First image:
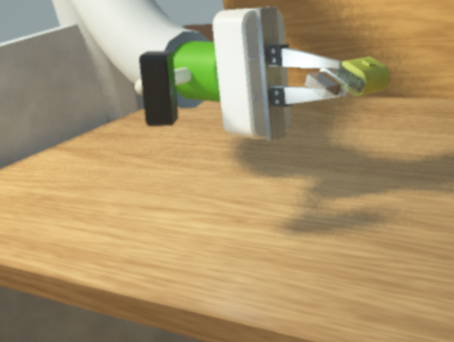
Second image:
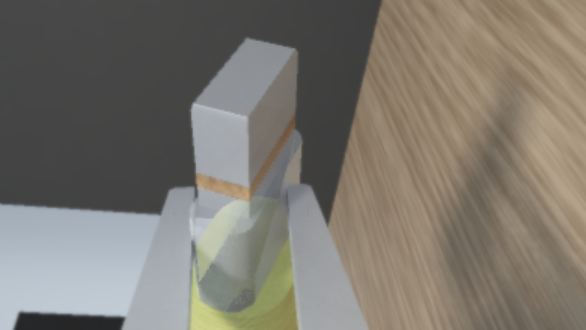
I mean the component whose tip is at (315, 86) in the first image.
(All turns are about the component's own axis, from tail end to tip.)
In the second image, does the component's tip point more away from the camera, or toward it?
Toward

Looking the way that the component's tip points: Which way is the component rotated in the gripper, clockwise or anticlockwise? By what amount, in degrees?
Anticlockwise, 25 degrees

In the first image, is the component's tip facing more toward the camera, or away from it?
Toward
